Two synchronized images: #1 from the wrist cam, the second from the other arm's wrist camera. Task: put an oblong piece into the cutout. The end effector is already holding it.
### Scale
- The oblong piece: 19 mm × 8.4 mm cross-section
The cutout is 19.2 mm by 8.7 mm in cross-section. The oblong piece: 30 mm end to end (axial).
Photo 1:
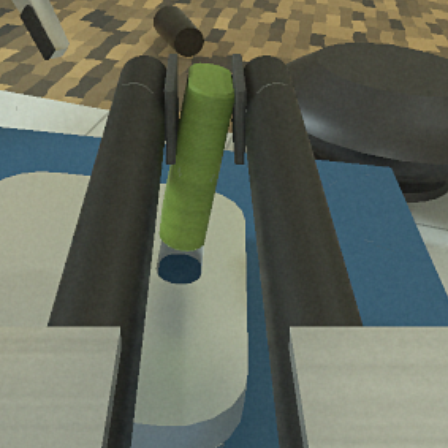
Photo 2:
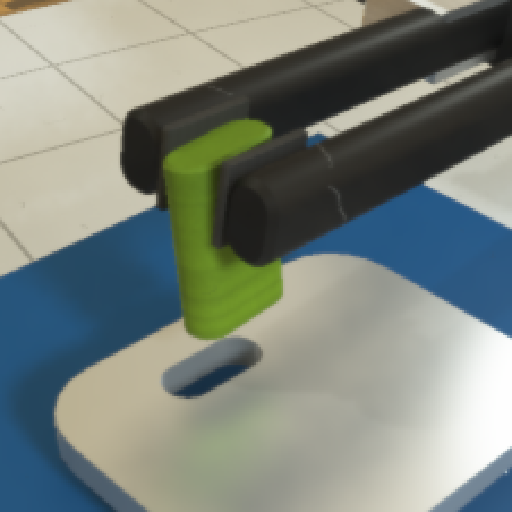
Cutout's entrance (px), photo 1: (180, 254)
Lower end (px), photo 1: (182, 226)
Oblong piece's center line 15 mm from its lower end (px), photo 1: (197, 152)
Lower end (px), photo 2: (234, 311)
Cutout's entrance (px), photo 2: (212, 366)
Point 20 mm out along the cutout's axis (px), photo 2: (213, 263)
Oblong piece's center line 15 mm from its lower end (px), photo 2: (226, 229)
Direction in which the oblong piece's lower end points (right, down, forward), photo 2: [0.13, 0.82, 0.55]
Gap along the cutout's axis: 9 mm
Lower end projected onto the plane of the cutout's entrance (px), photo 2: (233, 355)
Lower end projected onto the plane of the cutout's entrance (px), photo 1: (178, 267)
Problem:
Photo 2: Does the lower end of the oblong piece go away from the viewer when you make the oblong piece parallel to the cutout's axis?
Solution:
Yes
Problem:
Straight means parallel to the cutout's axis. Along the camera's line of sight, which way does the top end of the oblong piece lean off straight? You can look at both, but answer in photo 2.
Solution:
Away from the camera
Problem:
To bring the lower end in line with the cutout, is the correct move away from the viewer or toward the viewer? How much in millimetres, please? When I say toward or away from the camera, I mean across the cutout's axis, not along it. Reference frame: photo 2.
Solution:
3 mm toward
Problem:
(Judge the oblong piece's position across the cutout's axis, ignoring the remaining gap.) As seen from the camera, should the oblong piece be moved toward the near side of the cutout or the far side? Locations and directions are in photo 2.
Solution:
near
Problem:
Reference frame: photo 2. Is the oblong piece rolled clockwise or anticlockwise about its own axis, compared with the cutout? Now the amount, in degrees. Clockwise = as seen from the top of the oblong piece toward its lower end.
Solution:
3 degrees anticlockwise
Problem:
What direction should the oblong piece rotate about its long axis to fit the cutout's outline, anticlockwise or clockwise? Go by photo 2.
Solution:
Clockwise
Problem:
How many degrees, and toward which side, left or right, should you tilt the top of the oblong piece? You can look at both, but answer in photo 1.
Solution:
6 degrees, left
